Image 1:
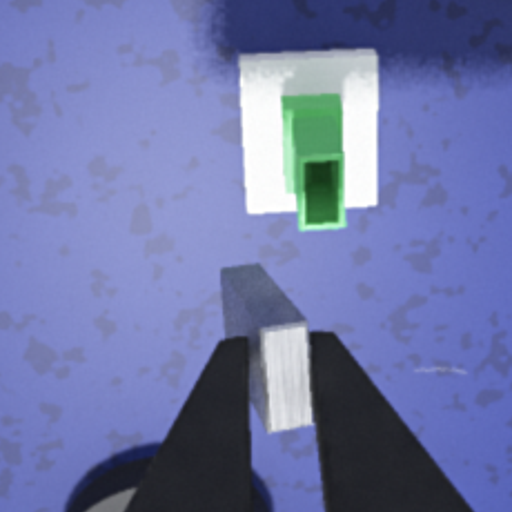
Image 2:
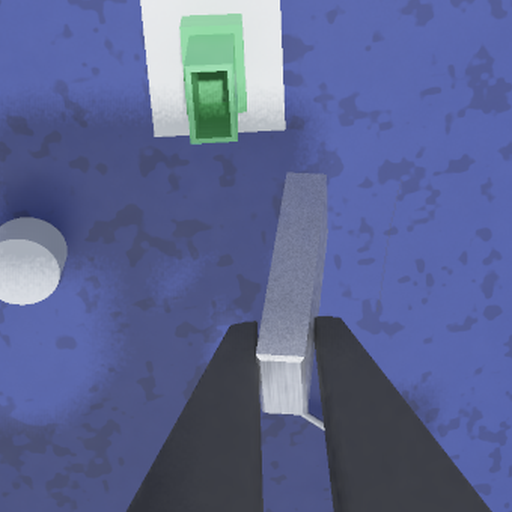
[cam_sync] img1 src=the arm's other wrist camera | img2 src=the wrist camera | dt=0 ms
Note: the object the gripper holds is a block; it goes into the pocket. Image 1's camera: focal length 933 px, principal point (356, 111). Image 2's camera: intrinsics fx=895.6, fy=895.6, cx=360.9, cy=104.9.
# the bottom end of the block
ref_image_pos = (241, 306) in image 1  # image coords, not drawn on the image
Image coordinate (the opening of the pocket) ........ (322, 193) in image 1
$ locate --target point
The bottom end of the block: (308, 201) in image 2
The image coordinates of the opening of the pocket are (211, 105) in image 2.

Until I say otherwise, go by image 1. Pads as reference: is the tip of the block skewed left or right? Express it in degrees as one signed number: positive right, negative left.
-10.0

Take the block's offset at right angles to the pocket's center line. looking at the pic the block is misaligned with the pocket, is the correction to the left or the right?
to the right

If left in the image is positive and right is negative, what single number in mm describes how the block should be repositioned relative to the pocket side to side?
-17.3 mm

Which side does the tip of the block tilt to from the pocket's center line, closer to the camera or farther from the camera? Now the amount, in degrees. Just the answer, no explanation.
Farther, 17.4°

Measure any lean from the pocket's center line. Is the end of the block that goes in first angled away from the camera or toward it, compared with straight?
away

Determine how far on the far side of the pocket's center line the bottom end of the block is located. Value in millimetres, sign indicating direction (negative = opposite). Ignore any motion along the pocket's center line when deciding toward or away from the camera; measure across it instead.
-2.4

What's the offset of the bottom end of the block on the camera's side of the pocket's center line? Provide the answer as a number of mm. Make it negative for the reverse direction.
2.4

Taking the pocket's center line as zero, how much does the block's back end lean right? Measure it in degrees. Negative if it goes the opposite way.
11.2

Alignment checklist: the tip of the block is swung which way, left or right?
left
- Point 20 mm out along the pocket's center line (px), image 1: (331, 240)
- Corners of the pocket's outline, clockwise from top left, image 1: (303, 162), (339, 160), (339, 223), (305, 225)
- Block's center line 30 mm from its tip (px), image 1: (279, 363)
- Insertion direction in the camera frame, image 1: [-0.12, -0.38, 0.92]
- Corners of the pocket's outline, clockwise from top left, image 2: (190, 72), (227, 70), (231, 137), (196, 139)
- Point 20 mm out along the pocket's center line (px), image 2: (208, 145)
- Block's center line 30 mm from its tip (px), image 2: (287, 351)
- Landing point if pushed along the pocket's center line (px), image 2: (294, 107)
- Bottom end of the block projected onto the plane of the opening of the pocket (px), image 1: (239, 192)

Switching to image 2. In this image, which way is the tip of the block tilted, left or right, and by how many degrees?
Right, 9.8 degrees

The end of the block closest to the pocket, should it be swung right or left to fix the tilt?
It should be swung left.
